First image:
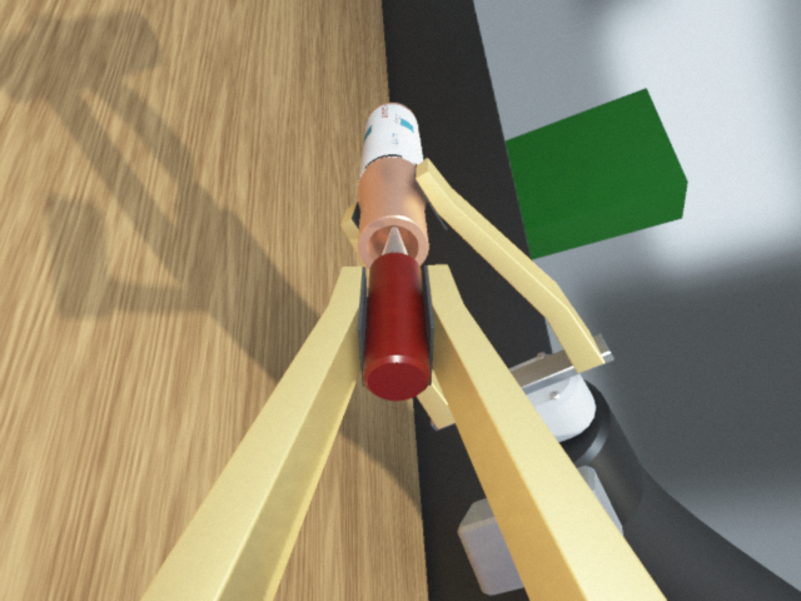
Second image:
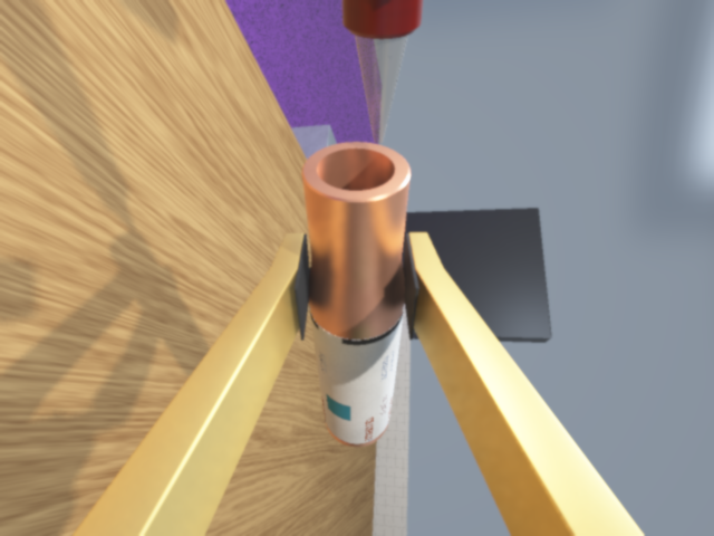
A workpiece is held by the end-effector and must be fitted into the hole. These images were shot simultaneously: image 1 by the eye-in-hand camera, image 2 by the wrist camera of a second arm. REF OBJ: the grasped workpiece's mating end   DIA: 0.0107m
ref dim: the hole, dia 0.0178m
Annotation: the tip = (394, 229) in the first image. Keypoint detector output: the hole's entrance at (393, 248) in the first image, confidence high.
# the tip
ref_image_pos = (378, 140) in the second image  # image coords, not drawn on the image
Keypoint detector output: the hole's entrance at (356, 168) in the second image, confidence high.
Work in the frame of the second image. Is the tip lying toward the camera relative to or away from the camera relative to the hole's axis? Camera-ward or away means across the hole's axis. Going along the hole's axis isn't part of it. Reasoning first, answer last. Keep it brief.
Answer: The second image: tip at (378, 140), hole at (356, 168)
The first image: tip at (394, 229), hole at (393, 248)
Let g be the gap along the axis, d the offset away from the second image's camera, and s the offset to the right in the second image
s ≈ 5.0 mm
In the second image it looks 6.2 mm out along the axis: 0.85 g + 0.53 d - 0.02 s = 6.2
In the first image it looks -6.1 mm out along the axis: 0.52 g - 0.73 d - 0.44 s = -6.1
Solving: g = 2.8 mm, d = 7.4 mm
Answer: away
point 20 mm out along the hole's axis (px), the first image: (393, 282)
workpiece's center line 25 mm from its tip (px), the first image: (395, 274)
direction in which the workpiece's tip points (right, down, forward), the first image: [-0.02, -0.63, 0.77]
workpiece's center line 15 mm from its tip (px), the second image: (380, 75)
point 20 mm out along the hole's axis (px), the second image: (355, 77)
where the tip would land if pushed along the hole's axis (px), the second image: (377, 151)
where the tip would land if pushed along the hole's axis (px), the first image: (394, 225)

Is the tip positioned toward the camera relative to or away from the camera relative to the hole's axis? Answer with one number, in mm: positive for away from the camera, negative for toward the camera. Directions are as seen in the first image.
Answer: -8.9
